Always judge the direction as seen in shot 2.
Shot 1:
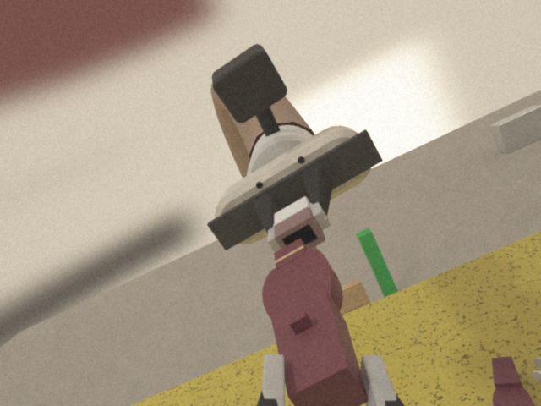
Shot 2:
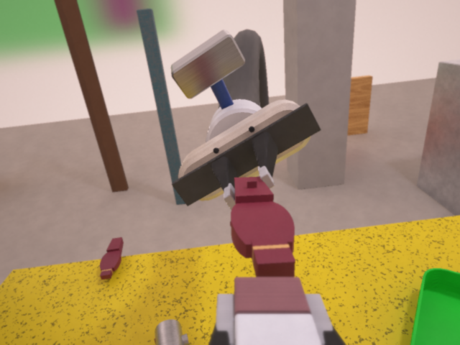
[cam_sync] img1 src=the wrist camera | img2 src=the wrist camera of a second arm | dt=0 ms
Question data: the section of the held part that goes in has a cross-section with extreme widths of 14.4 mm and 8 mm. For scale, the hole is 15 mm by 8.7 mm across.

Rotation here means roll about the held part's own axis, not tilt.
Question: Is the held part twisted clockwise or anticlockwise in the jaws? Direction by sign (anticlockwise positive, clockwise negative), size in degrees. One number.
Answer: -30
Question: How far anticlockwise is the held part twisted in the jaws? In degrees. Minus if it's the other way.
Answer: -30
